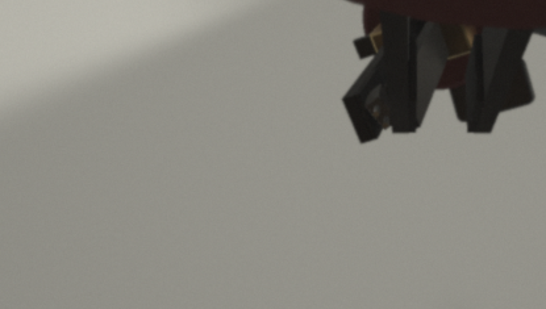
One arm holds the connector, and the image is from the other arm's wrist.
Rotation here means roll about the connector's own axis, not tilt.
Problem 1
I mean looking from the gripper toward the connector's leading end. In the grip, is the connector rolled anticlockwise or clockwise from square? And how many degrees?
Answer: 18 degrees clockwise

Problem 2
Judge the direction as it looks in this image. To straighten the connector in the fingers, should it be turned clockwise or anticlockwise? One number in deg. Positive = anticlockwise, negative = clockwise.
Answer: -18

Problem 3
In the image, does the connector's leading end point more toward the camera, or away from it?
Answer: toward
